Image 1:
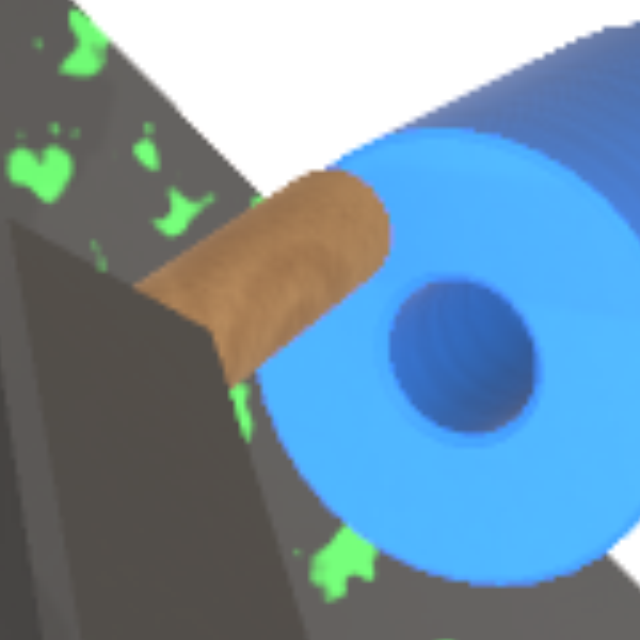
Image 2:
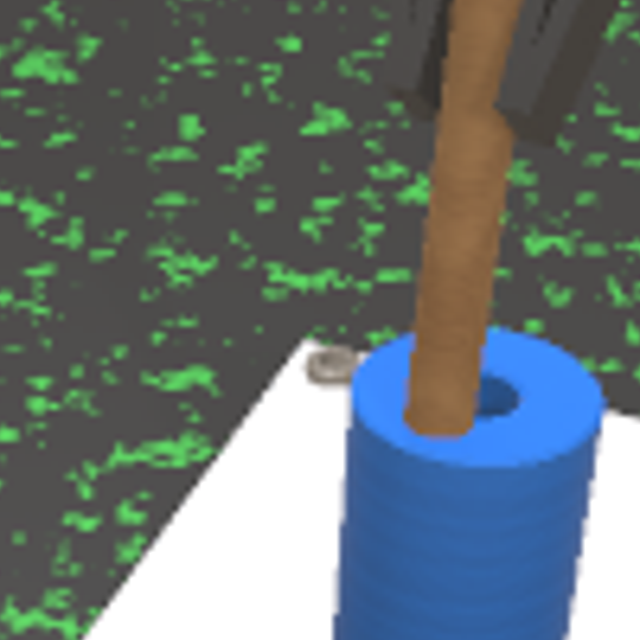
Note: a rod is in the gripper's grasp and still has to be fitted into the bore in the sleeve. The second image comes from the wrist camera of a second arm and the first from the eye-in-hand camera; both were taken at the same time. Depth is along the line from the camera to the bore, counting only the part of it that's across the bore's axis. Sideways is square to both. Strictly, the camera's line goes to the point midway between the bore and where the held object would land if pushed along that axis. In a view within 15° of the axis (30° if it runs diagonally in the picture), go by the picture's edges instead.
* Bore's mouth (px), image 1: [457, 359]
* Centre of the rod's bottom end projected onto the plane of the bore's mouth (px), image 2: [436, 436]
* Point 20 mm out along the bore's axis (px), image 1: [258, 499]
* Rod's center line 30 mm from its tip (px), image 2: [489, 32]
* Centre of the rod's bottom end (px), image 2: [438, 421]
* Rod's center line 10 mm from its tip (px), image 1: [241, 294]
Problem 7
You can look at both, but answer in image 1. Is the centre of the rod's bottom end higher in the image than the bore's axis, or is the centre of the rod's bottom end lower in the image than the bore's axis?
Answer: Higher
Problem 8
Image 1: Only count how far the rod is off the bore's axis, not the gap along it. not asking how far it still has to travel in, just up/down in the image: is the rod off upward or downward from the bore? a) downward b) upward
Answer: b
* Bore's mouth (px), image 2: [477, 390]
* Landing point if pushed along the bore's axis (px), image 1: [346, 220]
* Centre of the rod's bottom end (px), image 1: [333, 227]
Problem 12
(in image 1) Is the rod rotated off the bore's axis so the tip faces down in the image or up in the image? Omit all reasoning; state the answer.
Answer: Up
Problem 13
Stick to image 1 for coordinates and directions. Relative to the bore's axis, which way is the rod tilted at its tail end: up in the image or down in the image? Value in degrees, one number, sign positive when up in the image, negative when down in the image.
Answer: -4
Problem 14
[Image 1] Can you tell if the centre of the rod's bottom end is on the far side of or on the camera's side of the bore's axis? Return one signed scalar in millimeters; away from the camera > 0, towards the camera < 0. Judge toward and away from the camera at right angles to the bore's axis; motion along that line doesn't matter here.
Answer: 1.0
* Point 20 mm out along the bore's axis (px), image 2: [504, 154]
